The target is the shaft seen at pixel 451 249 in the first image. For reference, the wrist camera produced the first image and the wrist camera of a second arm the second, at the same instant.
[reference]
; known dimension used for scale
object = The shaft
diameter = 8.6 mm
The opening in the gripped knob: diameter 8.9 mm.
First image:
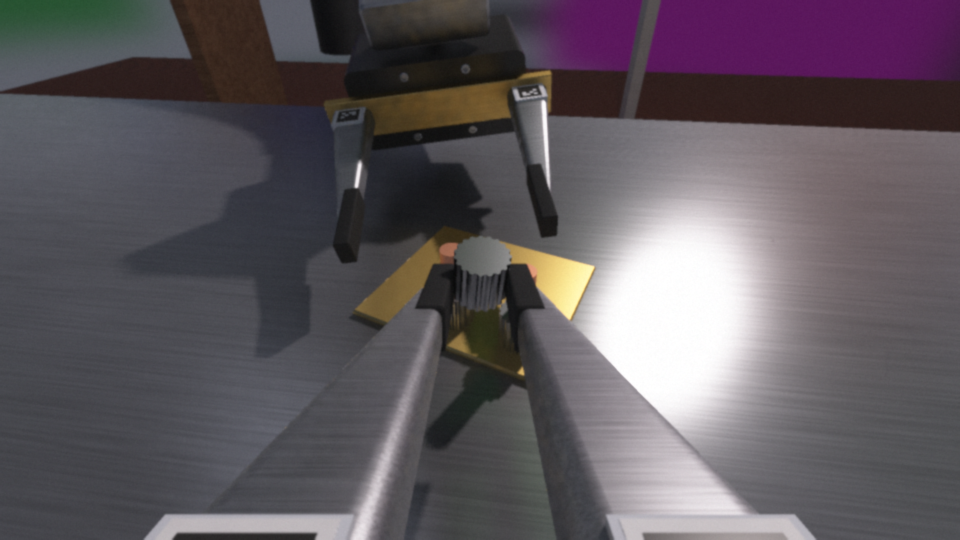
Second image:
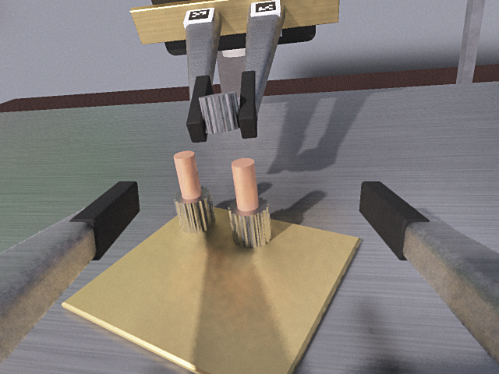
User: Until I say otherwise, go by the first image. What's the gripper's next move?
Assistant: Swing the gripped knob's back end 3° left and 8° away from the camera, pivoting on its leading end. Shift the gripped knob 8.9 mm left and 28.6 mm away from the camera. Then slide it straight on.
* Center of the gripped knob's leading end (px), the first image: (479, 290)
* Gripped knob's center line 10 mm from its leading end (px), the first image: (481, 267)
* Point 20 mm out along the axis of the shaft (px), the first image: (448, 199)
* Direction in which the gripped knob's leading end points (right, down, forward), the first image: [-0.06, 0.69, 0.72]
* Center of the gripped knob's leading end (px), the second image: (223, 129)
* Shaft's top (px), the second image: (242, 162)
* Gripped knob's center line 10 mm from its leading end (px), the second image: (219, 106)
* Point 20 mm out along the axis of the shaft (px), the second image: (236, 110)
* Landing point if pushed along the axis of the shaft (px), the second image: (225, 138)
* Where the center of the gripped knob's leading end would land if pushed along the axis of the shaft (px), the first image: (479, 301)
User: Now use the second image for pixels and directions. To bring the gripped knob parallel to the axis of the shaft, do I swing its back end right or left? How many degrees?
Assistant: Right, 2°
